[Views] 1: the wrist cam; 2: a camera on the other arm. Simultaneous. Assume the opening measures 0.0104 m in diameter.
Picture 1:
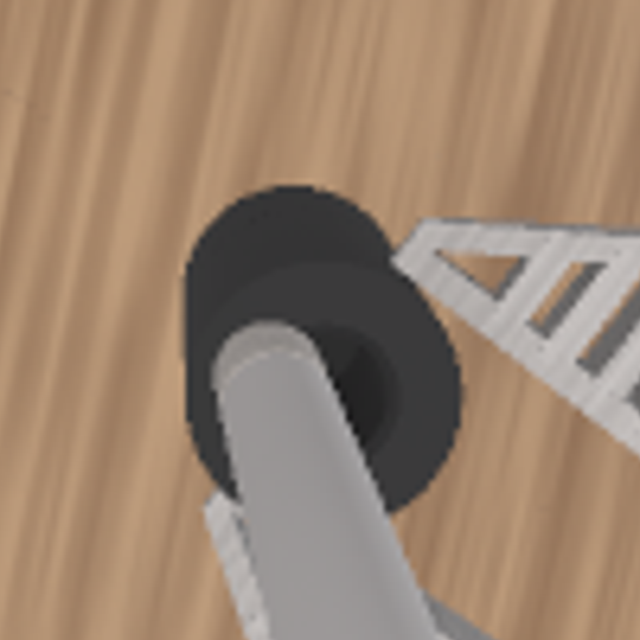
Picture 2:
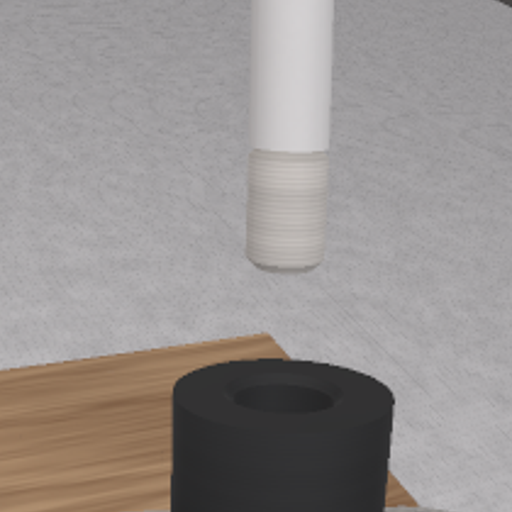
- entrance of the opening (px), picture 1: (324, 399)
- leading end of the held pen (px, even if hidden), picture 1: (267, 373)
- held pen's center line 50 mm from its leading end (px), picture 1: (324, 551)
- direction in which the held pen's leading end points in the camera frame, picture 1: [-0.02, -0.16, 0.99]
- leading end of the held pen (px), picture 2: (284, 266)
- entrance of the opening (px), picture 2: (283, 392)
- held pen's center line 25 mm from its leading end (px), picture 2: (292, 23)
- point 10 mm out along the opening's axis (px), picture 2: (288, 295)
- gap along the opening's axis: 11.5 mm
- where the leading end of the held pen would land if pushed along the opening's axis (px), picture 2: (280, 371)
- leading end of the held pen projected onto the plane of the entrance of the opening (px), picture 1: (262, 347)
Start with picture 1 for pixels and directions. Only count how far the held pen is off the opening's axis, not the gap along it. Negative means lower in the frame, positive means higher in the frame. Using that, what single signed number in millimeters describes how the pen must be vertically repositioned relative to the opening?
-4.2 mm
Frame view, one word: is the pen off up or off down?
up
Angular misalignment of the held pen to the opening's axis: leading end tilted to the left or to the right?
left
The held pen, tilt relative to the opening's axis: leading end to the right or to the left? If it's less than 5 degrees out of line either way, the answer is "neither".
neither
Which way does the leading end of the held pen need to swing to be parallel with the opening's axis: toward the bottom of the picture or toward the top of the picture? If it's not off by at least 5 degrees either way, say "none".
none
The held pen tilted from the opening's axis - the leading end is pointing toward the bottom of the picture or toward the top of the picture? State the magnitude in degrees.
up, 1 degree
